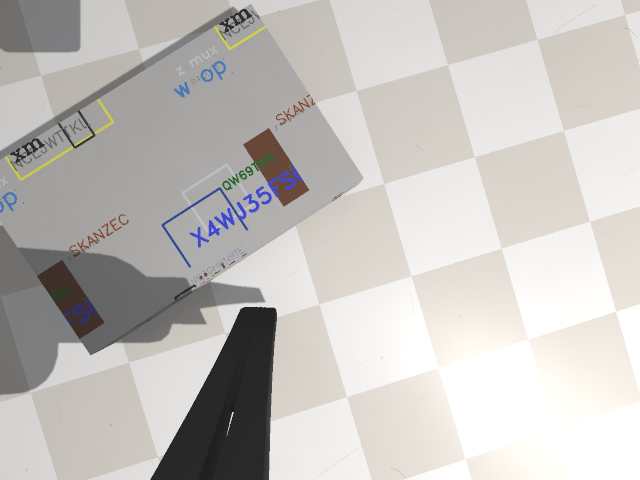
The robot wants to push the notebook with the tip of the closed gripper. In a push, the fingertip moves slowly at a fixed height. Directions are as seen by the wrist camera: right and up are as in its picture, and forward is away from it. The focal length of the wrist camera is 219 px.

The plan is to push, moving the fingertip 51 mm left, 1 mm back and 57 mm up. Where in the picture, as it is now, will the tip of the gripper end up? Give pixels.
(146, 185)

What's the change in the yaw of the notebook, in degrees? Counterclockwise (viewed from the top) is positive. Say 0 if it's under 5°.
-26
